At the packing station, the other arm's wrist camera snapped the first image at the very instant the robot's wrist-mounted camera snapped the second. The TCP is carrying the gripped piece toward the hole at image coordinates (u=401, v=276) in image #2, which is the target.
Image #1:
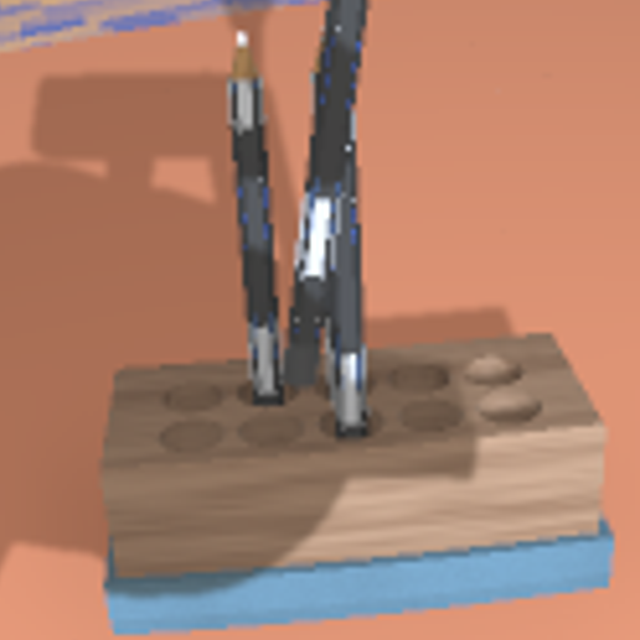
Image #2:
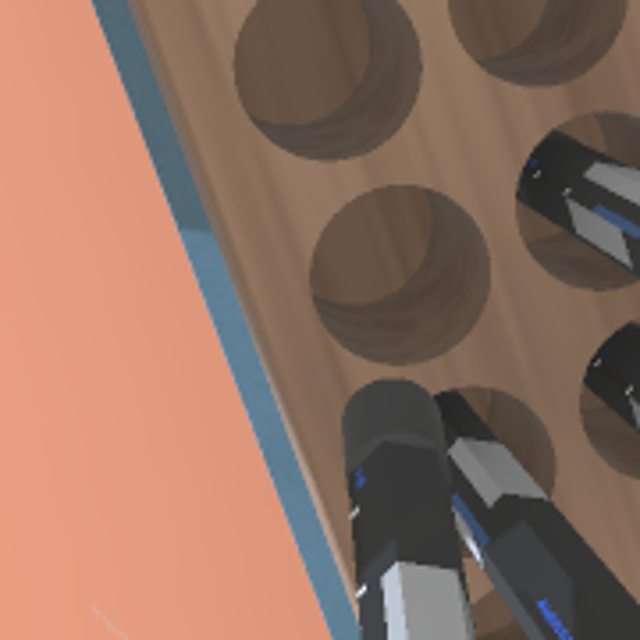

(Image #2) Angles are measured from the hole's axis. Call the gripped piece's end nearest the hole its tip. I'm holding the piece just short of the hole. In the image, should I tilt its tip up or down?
Down

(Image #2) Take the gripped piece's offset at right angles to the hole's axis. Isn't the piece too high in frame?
No

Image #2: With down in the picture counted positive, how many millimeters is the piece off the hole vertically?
8.4 mm

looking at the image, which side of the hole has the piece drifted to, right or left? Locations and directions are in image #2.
left

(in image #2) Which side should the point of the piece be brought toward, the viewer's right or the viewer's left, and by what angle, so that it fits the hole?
The viewer's left, 6°

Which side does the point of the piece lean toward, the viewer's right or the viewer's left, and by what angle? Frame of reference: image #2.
The viewer's right, 6°

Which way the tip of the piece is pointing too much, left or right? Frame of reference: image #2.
It points too much to the right.
